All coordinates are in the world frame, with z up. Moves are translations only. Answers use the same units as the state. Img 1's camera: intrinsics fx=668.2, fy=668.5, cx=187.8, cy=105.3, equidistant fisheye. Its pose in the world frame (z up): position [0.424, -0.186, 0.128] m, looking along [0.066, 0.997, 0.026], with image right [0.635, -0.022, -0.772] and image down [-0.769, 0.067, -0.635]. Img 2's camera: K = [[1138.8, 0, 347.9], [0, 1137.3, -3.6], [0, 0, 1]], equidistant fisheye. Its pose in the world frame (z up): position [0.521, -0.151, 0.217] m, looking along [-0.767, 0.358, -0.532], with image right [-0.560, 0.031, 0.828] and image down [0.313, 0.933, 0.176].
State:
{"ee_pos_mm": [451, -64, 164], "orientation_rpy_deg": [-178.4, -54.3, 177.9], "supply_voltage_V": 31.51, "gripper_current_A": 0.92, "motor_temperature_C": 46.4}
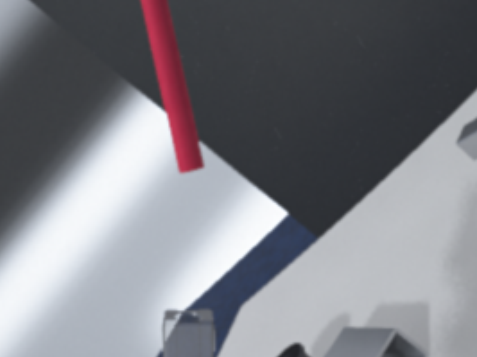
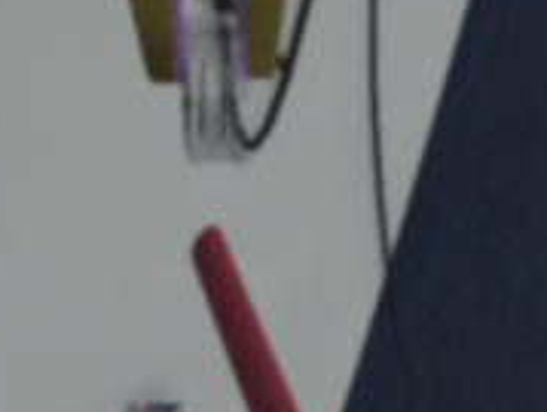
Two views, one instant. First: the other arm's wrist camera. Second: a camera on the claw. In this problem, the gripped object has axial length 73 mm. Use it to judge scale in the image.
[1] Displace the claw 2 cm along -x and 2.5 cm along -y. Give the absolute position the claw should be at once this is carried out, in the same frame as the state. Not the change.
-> [431, -89, 164]

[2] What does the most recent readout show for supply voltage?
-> 31.51 V
